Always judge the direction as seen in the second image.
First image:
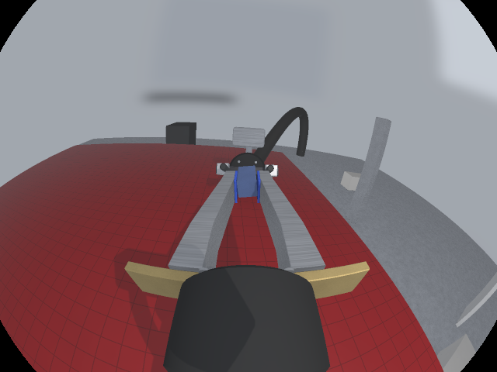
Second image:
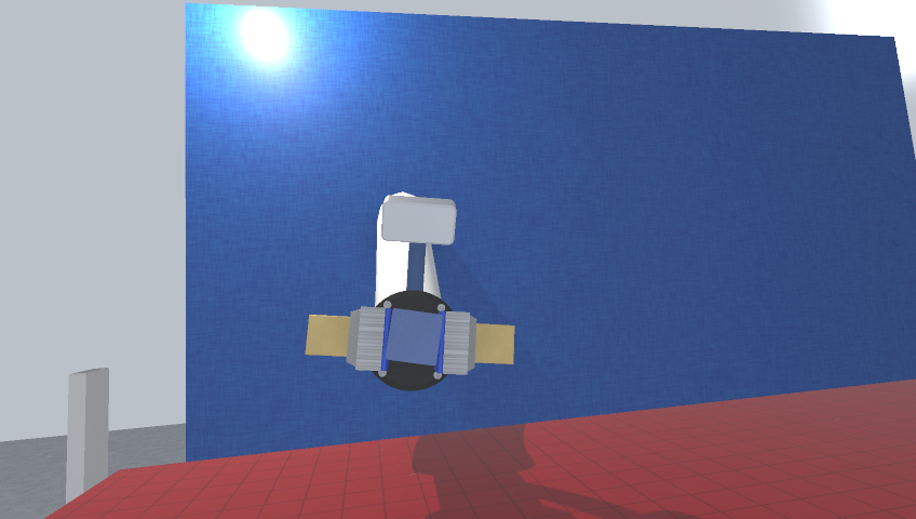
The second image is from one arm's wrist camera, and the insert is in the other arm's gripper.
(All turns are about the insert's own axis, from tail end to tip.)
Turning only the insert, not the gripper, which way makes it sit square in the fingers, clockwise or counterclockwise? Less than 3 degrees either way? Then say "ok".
Counterclockwise
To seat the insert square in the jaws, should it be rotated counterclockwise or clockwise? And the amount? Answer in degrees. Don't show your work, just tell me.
Counterclockwise, 5 degrees
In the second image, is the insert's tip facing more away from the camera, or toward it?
Toward
